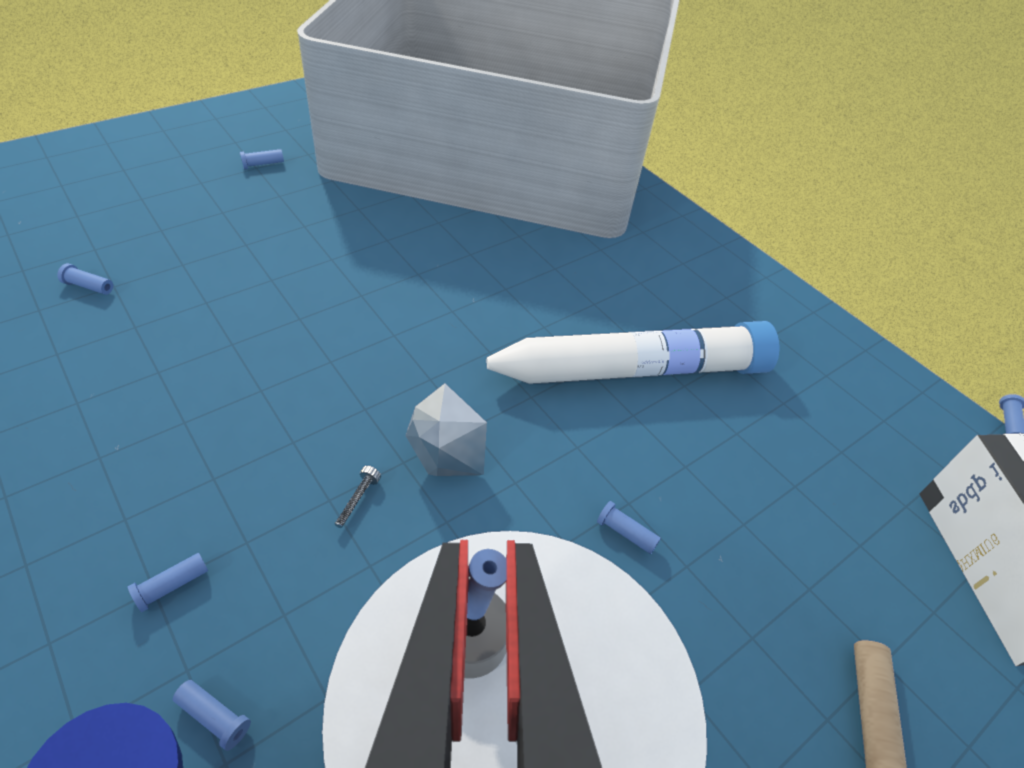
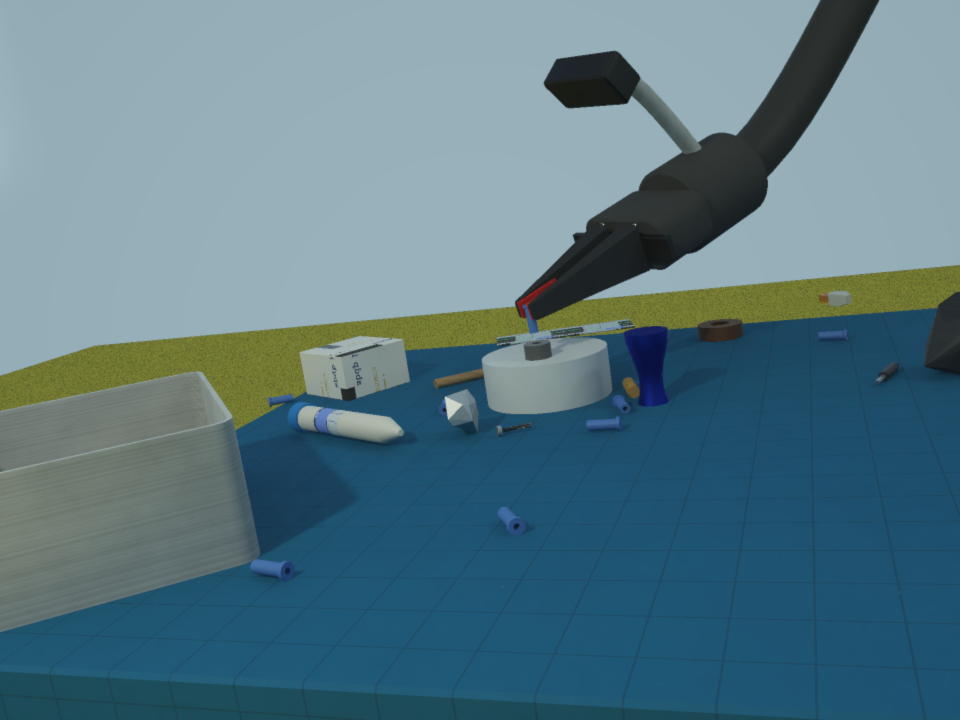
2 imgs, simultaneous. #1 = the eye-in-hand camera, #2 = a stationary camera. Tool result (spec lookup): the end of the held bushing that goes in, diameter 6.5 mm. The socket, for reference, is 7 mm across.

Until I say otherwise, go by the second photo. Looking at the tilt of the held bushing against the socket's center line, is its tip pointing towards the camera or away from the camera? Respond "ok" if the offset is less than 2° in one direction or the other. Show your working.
If it were straight, the held bushing would be seen about 80° from end-on
It's seen about 86° from end-on
Its top leans 86 - 80 = 6° away from the camera, so its tip points towards the camera
=> towards
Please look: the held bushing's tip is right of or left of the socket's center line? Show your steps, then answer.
Tip at [534, 332], socket at [536, 342]
Gap along the axis ≈ 7.6 mm
Pushed straight in, it lands at [535, 343]
Its miss has a component of 1.1 px left
Scale that way ≈ 1.41 px/mm
Offset = 1.1 / 1.41 = 0.8 mm
=> left
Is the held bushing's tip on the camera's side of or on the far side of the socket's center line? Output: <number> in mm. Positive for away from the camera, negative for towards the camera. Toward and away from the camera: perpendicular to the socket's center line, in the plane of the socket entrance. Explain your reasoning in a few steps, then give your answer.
The second photo: tip at [534, 332], socket at [536, 342]
The first photo: tip at [473, 606], socket at [471, 622]
Let g be the gap along the axis, d the offset away from the second photo's camera, and s the offset to the right in the second photo
s ≈ -0.8 mm
In the second photo it looks 7.3 mm out along the axis: 0.98 g + 0.19 d = 7.3
In the first photo it looks 0.0 mm across the axis (right is positive): 0.83 d - 0.56 s = 0.0
Solving: g = 7.6 mm, d = -0.5 mm
=> -0.5
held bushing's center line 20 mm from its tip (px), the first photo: [489, 569]
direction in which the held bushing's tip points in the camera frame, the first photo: [-0.21, 0.64, 0.74]
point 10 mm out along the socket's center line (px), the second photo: [534, 329]
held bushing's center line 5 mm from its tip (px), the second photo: [532, 326]
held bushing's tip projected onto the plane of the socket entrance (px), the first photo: [472, 618]
